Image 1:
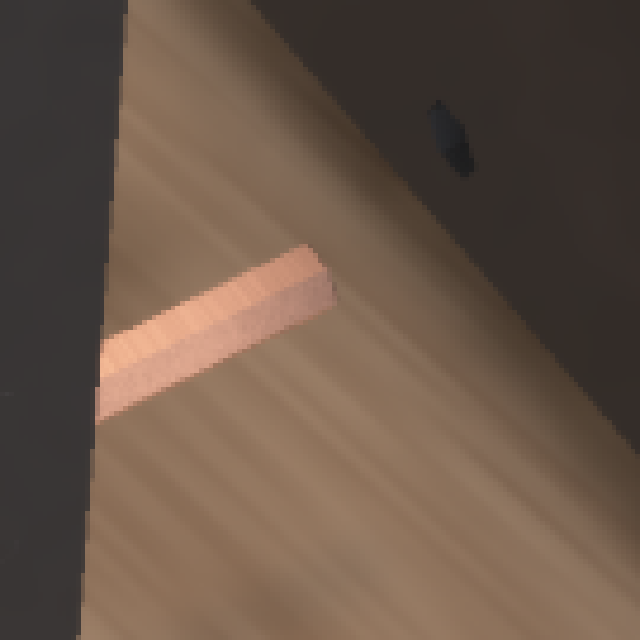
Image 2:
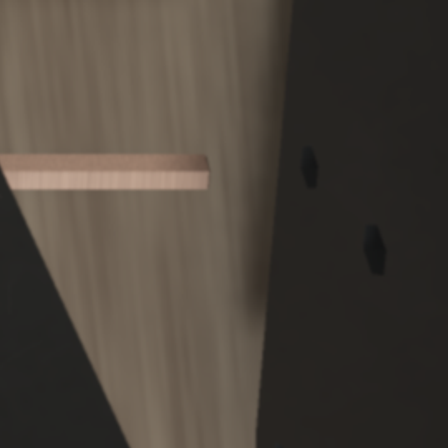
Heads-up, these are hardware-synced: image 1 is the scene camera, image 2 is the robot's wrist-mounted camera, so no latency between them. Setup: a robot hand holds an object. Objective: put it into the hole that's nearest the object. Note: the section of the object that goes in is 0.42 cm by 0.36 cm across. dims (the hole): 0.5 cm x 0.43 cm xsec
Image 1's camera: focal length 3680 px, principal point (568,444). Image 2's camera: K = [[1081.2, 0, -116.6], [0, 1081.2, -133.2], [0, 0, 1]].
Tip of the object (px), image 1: (320,275)
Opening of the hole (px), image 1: (451,140)
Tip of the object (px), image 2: (205,171)
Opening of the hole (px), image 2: (309,167)
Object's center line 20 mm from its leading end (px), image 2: (22,171)
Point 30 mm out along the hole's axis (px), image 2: (26,167)
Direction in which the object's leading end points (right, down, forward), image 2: [1.00, 0.00, 0.00]
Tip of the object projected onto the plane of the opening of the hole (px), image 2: (296,171)
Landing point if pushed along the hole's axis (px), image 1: (472,201)

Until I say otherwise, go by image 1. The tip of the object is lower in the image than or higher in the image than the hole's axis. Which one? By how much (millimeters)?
Lower, 4 mm

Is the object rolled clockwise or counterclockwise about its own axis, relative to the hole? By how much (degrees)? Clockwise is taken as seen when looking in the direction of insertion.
Clockwise, 1.5°

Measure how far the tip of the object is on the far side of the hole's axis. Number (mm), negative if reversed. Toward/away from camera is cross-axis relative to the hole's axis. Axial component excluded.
1

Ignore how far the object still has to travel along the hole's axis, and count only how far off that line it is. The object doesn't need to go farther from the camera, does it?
No, it doesn't.
